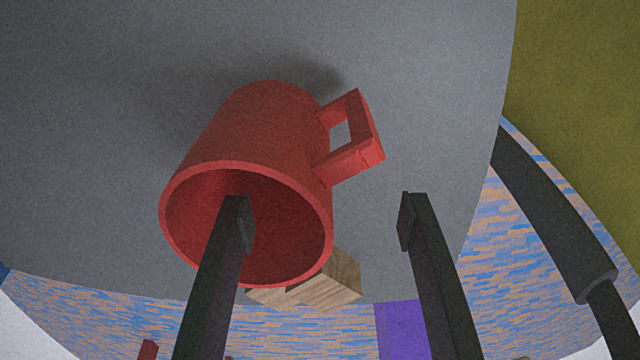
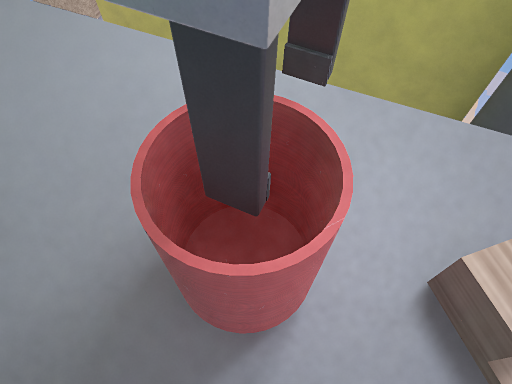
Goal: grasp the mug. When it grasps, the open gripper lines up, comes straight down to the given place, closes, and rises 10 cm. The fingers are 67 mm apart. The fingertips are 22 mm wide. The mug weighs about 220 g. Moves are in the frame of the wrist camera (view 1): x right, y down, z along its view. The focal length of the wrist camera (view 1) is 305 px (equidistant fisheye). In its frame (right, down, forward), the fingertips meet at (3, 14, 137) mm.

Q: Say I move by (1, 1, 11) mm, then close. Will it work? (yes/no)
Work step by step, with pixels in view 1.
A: Open fingertips: (259, 211) and (395, 209)
Their height above the table: 69 mm
Way in: clear.
The fingers overlap it by 24 mm from their tips.
Width at the pads: 7 mm
Once gripped, the pads press on it about 5° from head-on.
Weight: about 220 g
Center of mass: (269, 163), 32 mm horizontally from the middle of where it's gripped
The pads can hold that.
Answer: yes

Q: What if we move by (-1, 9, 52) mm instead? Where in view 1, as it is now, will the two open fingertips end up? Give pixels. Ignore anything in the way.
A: (270, 218) and (376, 216)
